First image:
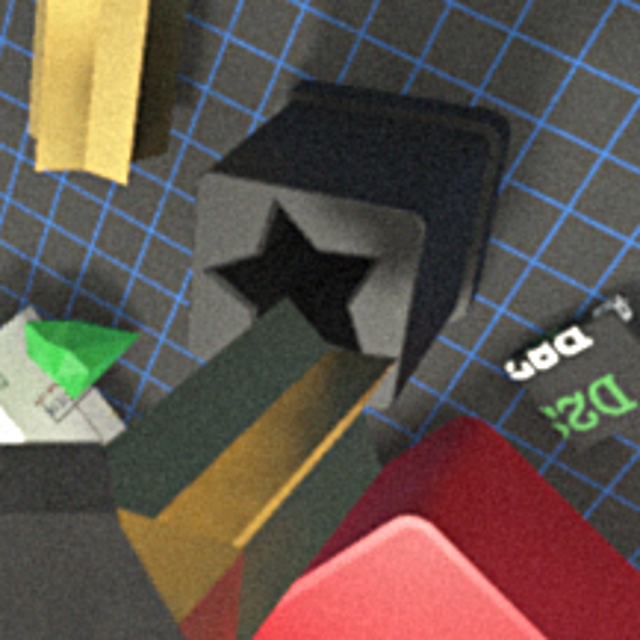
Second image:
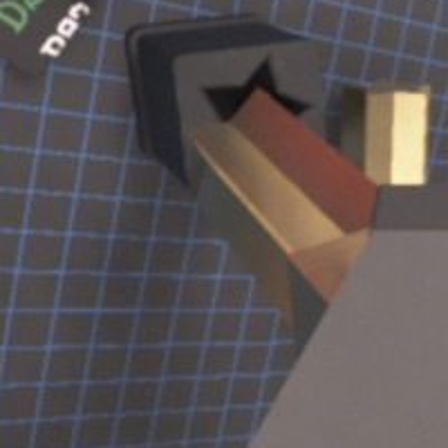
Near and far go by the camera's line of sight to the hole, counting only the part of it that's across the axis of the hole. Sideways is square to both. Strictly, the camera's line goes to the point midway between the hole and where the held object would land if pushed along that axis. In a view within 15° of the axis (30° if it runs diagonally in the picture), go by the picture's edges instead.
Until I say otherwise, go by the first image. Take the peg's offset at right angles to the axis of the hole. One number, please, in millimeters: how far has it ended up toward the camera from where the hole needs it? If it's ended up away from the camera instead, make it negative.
+6 mm
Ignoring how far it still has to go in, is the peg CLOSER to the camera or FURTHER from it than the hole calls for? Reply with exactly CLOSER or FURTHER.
CLOSER
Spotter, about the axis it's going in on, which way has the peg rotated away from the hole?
Counterclockwise
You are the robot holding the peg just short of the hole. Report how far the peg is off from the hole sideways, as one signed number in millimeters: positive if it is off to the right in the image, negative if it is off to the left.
+13 mm
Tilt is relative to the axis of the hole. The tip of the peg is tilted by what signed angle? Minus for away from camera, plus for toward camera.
-6.0°
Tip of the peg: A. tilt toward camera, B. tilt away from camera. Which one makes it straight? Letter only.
A
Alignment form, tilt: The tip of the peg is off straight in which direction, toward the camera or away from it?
The tip is off straight by 6.0° away from the camera.
